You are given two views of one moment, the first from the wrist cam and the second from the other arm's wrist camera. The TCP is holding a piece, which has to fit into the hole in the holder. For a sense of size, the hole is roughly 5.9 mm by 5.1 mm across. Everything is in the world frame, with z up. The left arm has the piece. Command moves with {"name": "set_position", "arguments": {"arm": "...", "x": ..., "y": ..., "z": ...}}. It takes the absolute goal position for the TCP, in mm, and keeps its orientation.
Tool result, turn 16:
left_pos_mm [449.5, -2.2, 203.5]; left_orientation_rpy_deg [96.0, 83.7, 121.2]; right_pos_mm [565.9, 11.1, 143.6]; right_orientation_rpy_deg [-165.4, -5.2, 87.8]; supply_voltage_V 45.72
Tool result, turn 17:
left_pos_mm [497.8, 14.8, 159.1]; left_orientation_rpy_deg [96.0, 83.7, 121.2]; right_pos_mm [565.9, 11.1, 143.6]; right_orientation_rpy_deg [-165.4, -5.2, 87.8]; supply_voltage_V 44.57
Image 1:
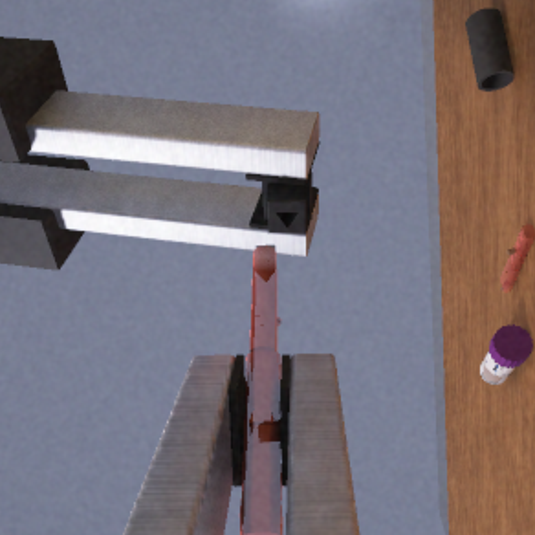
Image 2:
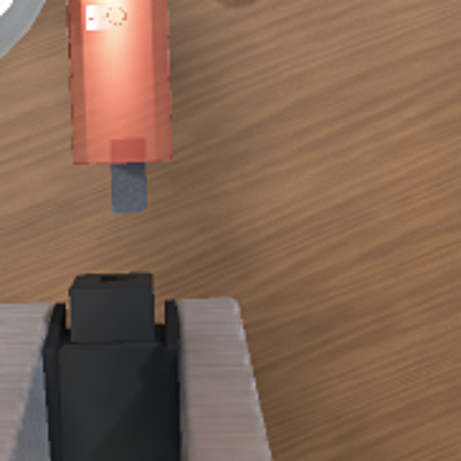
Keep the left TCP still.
{"name": "set_position", "arguments": {"arm": "left", "x": 497.8, "y": 14.8, "z": 159.1}}
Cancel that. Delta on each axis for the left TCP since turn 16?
[48.3, 17.0, -44.4]
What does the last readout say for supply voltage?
44.57 V
